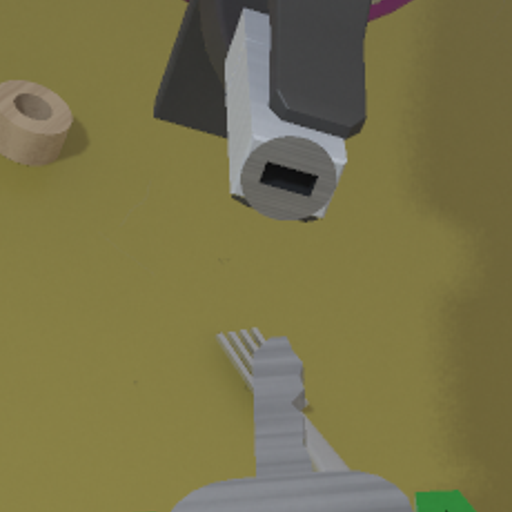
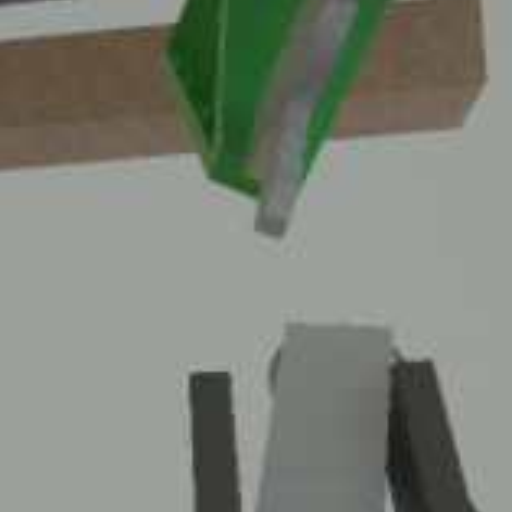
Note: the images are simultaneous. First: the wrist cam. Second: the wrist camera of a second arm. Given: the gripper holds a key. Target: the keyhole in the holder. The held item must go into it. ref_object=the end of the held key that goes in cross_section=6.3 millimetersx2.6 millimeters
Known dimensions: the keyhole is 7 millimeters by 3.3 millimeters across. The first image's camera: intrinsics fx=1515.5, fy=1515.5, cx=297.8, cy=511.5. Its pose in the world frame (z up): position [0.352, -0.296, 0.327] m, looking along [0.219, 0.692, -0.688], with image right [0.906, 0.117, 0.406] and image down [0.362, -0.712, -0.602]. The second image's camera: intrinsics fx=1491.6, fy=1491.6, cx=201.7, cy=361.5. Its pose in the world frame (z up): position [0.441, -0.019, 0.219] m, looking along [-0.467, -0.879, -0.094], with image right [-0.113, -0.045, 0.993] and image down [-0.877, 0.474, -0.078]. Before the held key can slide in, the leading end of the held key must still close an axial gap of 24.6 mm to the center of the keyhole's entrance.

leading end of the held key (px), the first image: (278, 345)
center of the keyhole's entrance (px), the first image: (288, 179)
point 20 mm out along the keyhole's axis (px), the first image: (297, 268)
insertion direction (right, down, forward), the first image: [-0.06, -0.69, 0.73]
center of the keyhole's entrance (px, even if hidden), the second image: (339, 382)
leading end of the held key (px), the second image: (273, 226)
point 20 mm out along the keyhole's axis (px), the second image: (352, 256)
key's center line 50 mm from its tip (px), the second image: (310, 21)
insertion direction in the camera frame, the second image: [-0.14, 0.60, -0.79]
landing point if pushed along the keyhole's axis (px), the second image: (245, 375)
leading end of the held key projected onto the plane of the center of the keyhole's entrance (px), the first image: (270, 231)
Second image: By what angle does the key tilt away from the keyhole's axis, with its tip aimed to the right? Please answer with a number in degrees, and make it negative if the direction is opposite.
0
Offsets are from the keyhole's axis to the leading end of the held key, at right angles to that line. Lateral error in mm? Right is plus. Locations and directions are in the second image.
-8.1 mm
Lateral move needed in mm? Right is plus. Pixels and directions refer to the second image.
8.1 mm
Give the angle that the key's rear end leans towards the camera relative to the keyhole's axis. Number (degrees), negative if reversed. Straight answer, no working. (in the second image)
-1
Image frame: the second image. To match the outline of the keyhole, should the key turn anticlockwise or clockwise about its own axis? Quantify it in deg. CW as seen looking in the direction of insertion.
clockwise, 24°
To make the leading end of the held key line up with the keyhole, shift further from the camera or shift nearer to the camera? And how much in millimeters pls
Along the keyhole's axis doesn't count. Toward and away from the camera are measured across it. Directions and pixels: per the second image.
nearer, 0.8 mm
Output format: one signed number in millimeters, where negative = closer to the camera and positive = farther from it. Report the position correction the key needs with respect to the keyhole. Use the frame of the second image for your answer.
-0.8
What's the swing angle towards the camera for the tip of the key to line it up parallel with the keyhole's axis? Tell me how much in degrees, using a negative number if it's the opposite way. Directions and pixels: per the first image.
0
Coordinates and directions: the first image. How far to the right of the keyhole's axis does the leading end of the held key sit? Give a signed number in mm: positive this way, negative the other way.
-3.0
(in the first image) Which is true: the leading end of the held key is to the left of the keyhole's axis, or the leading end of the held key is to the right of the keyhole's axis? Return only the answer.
left
